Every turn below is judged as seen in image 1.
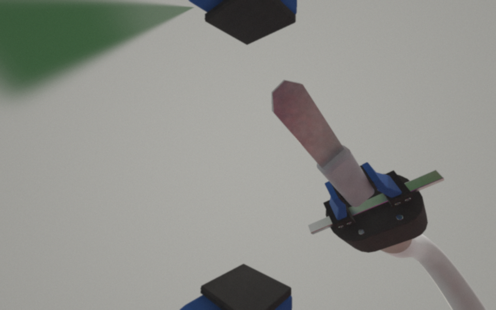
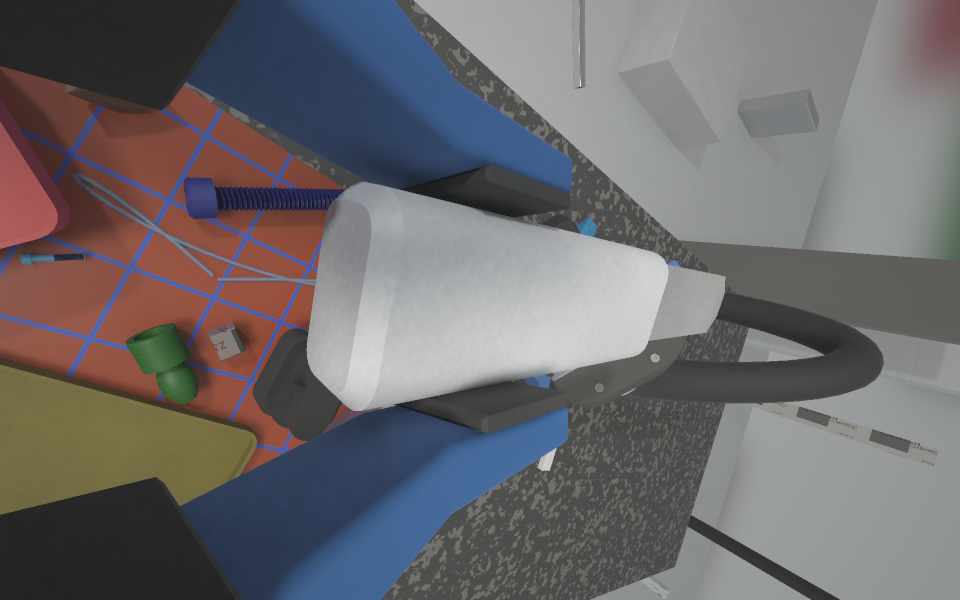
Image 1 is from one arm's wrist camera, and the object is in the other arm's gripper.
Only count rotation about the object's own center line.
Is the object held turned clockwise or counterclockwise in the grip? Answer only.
counterclockwise
